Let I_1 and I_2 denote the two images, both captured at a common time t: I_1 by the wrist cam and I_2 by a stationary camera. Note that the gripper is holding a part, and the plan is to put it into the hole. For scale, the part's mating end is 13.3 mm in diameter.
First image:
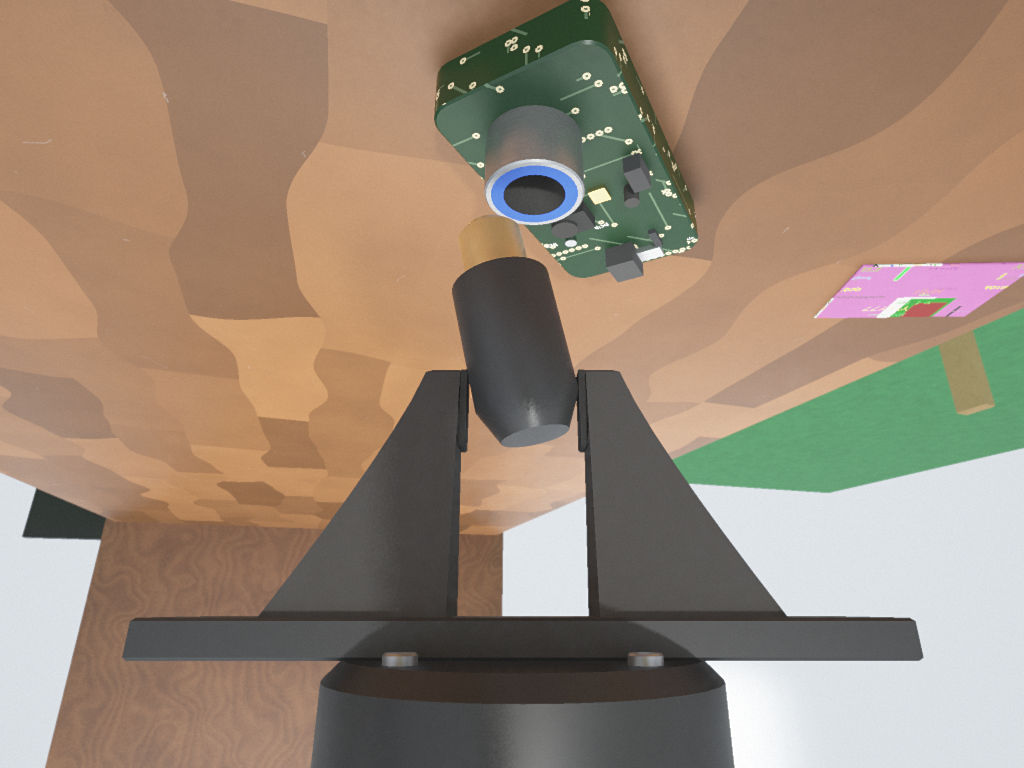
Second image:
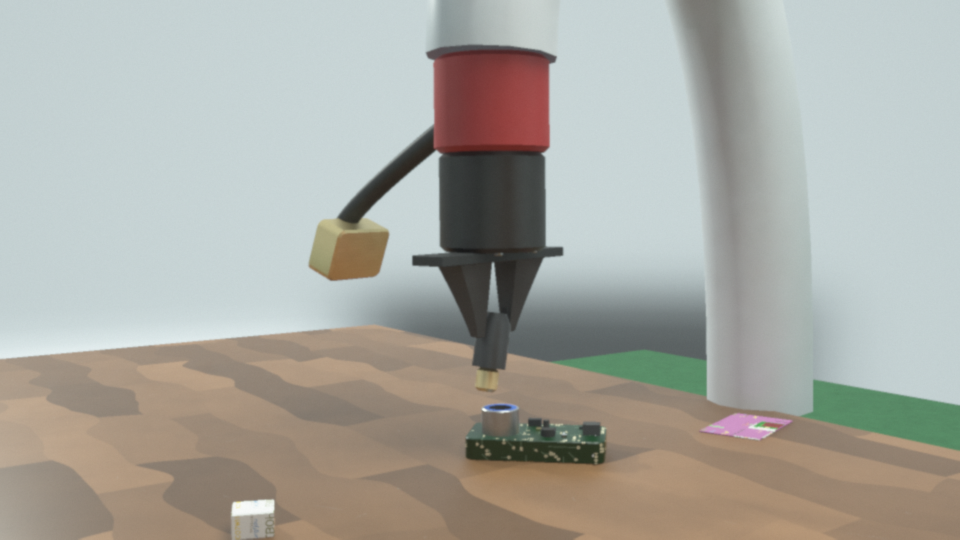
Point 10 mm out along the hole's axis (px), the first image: [534, 233]
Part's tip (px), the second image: [485, 391]
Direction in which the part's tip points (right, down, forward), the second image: [-0.13, 0.99, -0.08]
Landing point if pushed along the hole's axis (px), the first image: [488, 185]
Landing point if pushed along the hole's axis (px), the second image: [485, 409]
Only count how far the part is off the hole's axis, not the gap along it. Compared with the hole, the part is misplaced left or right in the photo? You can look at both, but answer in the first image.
Left
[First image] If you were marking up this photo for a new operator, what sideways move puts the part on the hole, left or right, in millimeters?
Right, 10 mm
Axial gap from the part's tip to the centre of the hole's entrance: 11 mm
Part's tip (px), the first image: [487, 228]
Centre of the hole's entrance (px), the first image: [534, 195]
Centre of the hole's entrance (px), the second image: [500, 407]
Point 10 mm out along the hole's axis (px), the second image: [500, 391]
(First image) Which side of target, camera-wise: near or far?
Near.
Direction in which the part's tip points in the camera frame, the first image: [-0.21, -0.92, 0.34]
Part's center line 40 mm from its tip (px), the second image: [494, 324]
